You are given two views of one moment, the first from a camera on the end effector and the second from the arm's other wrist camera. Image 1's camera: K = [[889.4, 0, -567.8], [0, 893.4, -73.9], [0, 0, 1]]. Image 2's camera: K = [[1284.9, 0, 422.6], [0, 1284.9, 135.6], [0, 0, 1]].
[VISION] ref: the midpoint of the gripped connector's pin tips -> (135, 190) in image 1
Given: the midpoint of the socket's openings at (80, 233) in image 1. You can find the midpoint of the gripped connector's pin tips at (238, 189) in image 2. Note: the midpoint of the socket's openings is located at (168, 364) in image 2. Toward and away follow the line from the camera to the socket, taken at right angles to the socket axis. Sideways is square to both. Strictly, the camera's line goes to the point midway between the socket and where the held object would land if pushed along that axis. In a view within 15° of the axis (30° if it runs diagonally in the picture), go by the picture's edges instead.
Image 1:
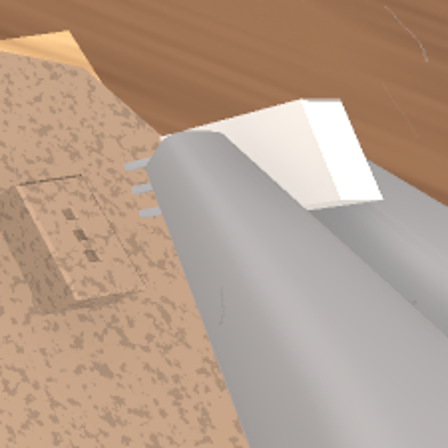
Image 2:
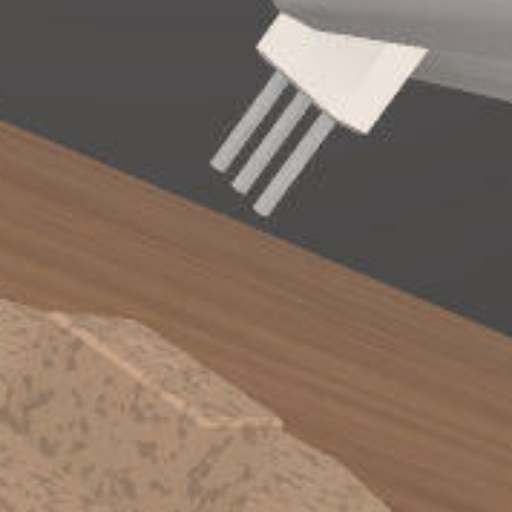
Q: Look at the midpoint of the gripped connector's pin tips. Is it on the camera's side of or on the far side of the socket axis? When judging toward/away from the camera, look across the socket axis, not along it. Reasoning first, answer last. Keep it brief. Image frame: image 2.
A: Image 2: leading end at (238, 189), socket at (168, 364)
Image 1: leading end at (135, 190), socket at (80, 233)
Let g be the gap along the axis, d the offset away from image 2's camera, and s the offset to the right in image 2
s ≈ -1.0 mm
In image 2 it looks 11.7 mm out along the axis: 0.97 g + 0.26 d = 11.7
In image 1 it looks 7.4 mm out along the axis: 0.6 g + 0.76 d + 0.25 s = 7.4
Solving: g = 11.9 mm, d = 0.7 mm
So: Far side
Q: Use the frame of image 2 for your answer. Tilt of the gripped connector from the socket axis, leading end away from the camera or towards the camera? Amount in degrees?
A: 6° away
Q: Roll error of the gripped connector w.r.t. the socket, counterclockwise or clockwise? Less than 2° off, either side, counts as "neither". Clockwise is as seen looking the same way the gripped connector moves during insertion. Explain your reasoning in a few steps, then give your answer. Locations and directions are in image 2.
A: Across its leading end, its midline runs from (214, 164) to (263, 215)
Matched to the socket, that would run from (210, 162) to (266, 216)
So it's rolled about 8° clockwise
So: Clockwise
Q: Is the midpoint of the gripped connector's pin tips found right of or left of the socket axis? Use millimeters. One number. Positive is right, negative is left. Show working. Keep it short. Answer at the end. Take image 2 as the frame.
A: Leading end at (238, 189), socket at (168, 364)
Gap along the axis ≈ 12.0 mm
Pushed straight in, it lands at (155, 355)
Its miss has a component of 15.9 px left
Scale that way ≈ 15.68 px/mm
Offset = 15.9 / 15.68 = 1.0 mm
So: -1.0
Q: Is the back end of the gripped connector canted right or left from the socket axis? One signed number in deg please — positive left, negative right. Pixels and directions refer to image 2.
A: -9
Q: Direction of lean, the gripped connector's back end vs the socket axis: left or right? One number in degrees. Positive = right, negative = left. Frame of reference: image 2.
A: 9
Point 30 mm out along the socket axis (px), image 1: (259, 137)
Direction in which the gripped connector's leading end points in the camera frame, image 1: [0.00, 0.42, 0.91]
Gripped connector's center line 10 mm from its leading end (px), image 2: (329, 64)
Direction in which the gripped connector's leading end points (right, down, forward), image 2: [-0.59, 0.80, 0.11]
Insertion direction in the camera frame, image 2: [-0.45, 0.89, 0.02]
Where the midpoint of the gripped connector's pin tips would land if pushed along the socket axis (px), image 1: (75, 223)
